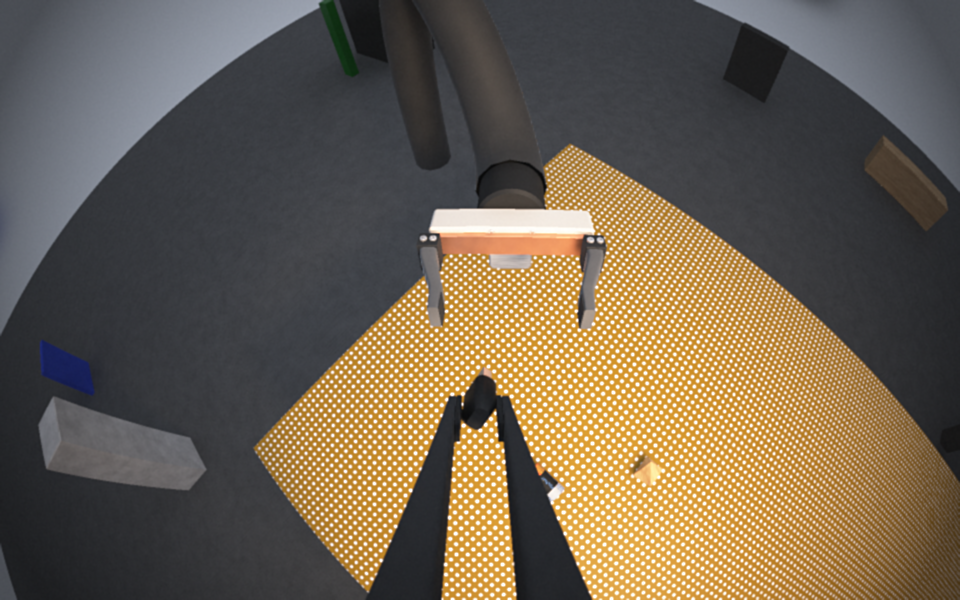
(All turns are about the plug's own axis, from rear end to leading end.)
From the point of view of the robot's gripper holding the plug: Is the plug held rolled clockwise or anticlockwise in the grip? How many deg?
Clockwise, 31°
